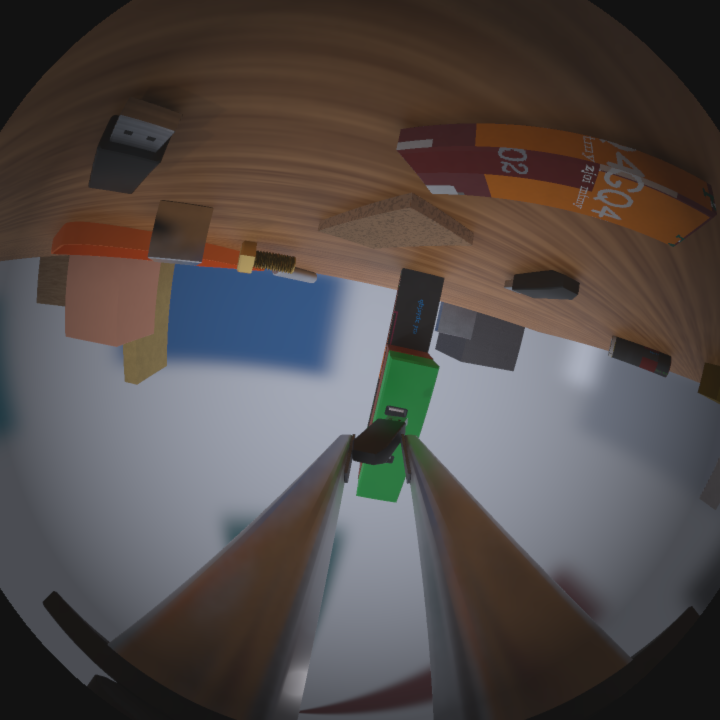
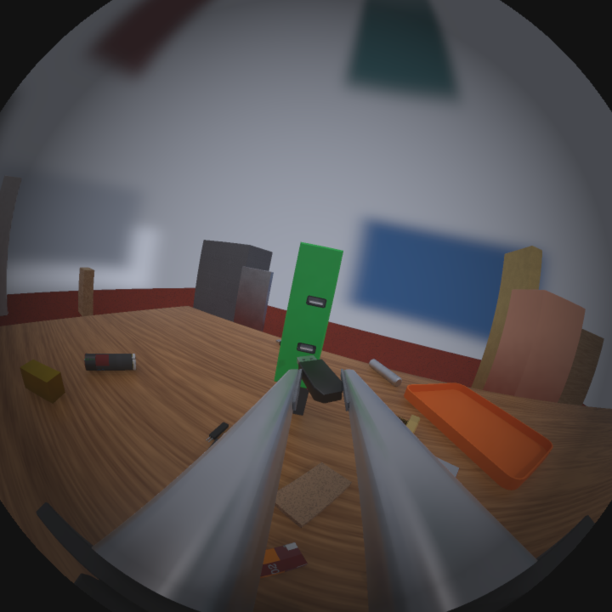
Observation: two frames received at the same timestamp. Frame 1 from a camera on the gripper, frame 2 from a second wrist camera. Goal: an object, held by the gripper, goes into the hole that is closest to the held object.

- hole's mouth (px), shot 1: (396, 412)
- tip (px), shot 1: (397, 420)
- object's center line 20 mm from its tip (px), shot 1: (386, 432)
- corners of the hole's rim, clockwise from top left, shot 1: (387, 406), (406, 410), (404, 417), (385, 413)
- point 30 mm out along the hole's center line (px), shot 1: (399, 433)
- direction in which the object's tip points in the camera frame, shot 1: [0.41, -0.12, 0.90]
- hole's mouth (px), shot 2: (306, 348)
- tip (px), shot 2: (305, 358)
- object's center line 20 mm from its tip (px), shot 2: (314, 371)
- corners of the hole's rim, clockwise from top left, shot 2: (298, 343), (315, 346), (313, 353), (297, 349)
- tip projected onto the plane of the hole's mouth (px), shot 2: (306, 350)
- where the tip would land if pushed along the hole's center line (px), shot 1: (396, 409)
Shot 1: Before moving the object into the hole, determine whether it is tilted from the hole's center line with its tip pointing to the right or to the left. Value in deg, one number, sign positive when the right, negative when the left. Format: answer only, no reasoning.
+19
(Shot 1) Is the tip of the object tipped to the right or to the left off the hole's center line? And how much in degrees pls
19 degrees right
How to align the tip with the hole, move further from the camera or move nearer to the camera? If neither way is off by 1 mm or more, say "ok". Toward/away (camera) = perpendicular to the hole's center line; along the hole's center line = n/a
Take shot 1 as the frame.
further
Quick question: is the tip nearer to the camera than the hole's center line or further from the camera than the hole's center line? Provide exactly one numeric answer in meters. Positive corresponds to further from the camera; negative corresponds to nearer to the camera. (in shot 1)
-0.0021
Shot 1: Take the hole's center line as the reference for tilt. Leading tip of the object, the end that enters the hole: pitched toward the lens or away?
Away
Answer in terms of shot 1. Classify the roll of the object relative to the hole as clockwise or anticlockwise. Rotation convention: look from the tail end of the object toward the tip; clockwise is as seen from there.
anticlockwise
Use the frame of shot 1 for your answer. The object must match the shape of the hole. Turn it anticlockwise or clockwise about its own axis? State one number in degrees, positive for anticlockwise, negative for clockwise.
-12
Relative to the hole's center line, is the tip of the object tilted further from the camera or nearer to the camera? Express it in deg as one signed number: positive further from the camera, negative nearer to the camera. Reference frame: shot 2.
0
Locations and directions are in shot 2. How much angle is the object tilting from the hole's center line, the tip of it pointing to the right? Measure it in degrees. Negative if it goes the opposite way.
-20
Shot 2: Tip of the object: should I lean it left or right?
Right.
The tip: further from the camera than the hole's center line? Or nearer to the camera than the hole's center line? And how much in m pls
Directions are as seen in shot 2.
0.0021 m further
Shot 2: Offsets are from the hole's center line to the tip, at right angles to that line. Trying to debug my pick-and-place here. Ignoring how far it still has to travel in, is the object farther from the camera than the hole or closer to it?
Farther
